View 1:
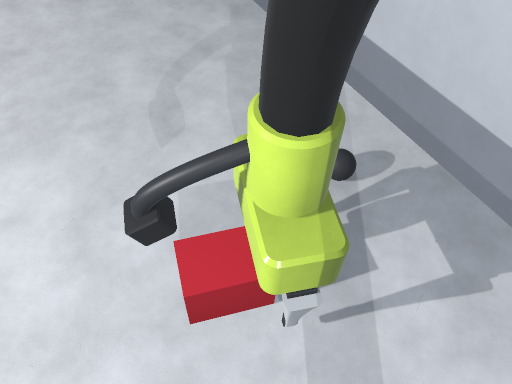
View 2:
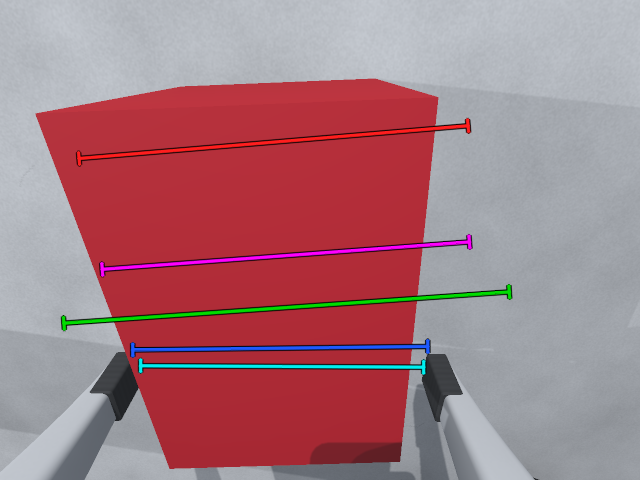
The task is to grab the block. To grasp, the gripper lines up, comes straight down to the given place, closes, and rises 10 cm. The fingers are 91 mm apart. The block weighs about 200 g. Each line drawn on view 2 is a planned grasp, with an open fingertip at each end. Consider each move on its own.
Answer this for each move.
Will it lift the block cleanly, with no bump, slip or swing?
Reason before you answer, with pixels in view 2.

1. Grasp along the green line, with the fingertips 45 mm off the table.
Open fingertips: (63, 323) and (509, 291)
Way in: clear.
The fingers overlap it by 10 mm from their tips.
Width at the pads: 51 mm
Once gripped, the pads press on it head-on.
Weight: about 200 g
Center of mass: (280, 257), 2 mm horizontally from the middle of where it's gripped
The pads can hold that.
Answer: Yes.

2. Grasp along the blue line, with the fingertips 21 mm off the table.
Open fingertips: (132, 349) and (427, 346)
Way in: clear.
The fingers overlap it by 34 mm from their tips.
Width at the pads: 51 mm
Once gripped, the pads press on it head-on.
Weight: about 200 g
Center of mass: (280, 257), 37 mm horizontally from the middle of where it's gripped
The pads can hold that.
Answer: Yes.
